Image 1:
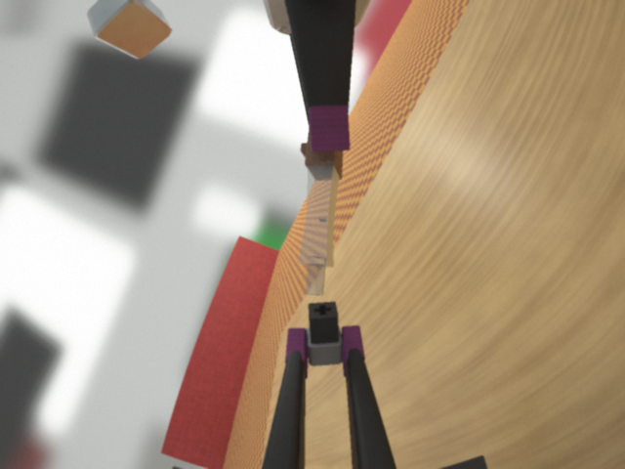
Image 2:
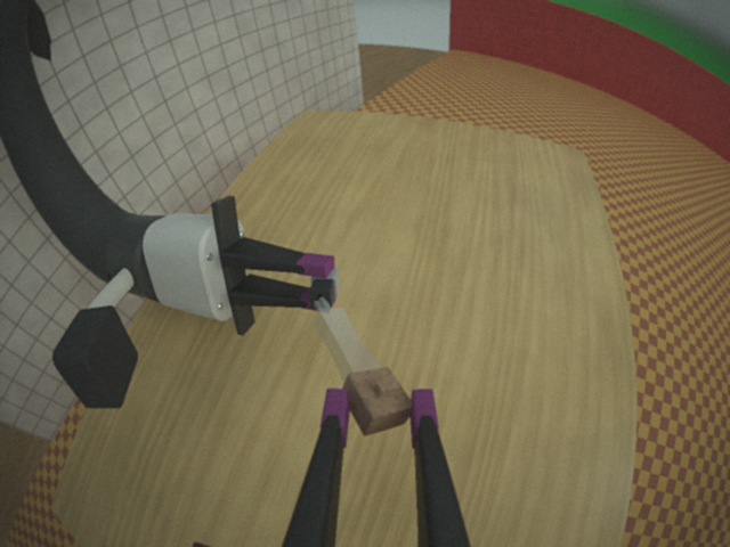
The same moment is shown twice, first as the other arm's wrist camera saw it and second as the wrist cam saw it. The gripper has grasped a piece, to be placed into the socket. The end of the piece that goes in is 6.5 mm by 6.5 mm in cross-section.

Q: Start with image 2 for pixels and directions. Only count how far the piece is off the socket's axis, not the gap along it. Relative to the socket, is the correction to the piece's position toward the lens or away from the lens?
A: Away from the lens

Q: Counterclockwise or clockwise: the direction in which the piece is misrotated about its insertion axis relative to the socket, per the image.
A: clockwise

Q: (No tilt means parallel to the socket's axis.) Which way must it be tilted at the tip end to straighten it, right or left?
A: right

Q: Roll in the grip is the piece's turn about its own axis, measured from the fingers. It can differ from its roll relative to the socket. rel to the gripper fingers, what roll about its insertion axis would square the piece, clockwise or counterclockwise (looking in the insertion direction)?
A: counterclockwise
